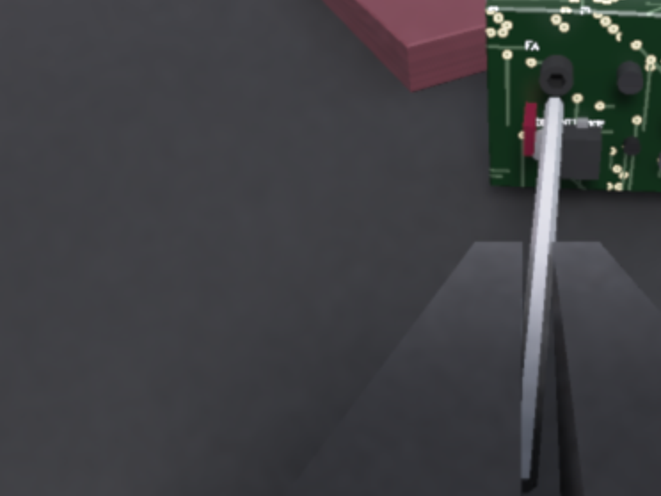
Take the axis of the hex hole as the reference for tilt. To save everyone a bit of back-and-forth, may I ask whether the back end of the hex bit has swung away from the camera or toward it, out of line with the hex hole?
Toward

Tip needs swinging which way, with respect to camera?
Toward the camera.

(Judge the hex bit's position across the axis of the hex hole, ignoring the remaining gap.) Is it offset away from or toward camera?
Toward

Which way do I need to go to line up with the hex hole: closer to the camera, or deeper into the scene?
Deeper into the scene.
